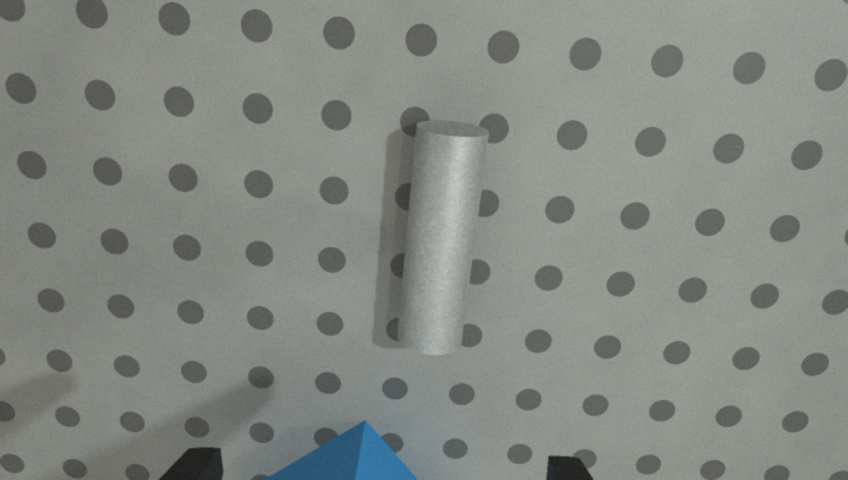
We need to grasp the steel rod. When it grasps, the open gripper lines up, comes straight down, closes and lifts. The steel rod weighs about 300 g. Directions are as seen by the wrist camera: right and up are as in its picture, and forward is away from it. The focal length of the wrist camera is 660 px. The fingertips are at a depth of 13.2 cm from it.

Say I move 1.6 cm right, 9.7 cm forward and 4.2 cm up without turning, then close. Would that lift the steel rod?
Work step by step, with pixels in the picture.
Open fingertips: [352, 245] and [539, 249]
Their height above the table: 2.0 cm
Way in: clear.
The fingers overlap it by 0.4 cm from their tips.
They meet a corner or a slope.
That's too steep for friction to hold.
Answer: No
